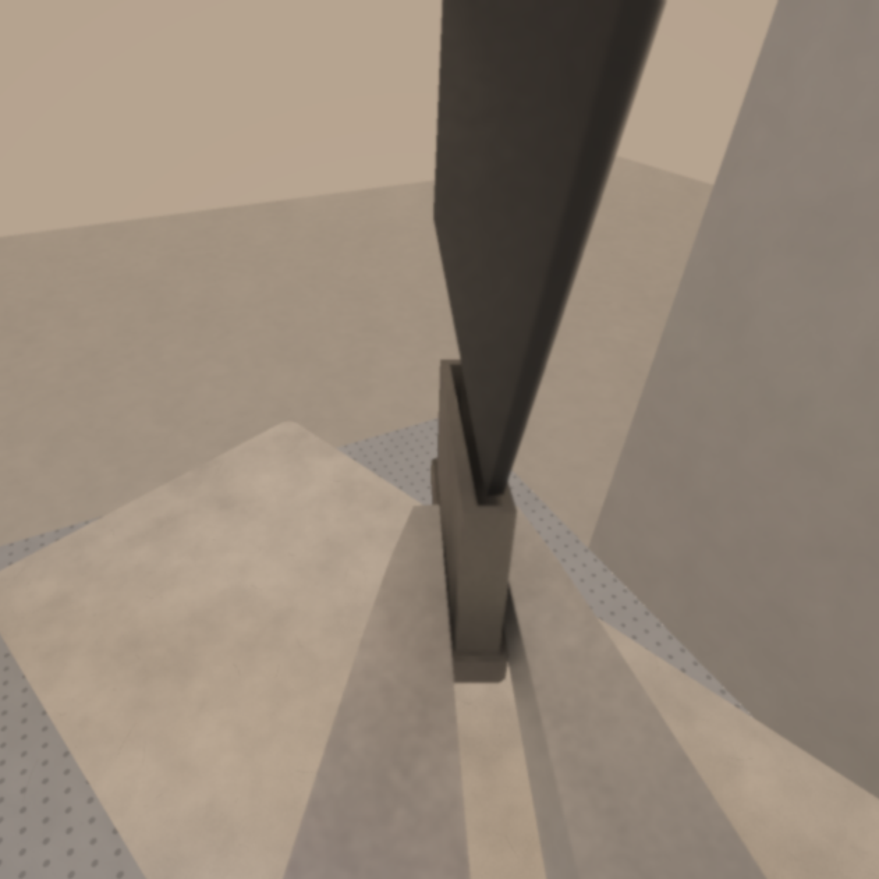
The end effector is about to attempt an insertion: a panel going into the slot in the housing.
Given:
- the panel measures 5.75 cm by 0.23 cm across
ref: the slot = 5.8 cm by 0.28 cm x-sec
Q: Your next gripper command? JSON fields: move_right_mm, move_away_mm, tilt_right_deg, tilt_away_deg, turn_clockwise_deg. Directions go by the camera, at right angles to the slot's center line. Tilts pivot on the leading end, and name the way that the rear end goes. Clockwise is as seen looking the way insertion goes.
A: {"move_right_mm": 1.6, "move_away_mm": 2.7, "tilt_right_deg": -3, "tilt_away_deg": 30, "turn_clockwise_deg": 6}
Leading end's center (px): (462, 336)
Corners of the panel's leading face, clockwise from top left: (433, 219), (445, 218), (503, 494), (486, 496)
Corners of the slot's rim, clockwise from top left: (449, 362), (462, 362), (499, 504), (477, 504)
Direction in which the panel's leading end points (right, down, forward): [0.00, 0.46, 0.89]
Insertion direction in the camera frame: [0.00, 0.84, 0.54]
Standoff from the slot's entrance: 15 mm
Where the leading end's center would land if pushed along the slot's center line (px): (458, 421)
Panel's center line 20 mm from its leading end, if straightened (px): (470, 189)
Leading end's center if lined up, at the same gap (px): (473, 331)
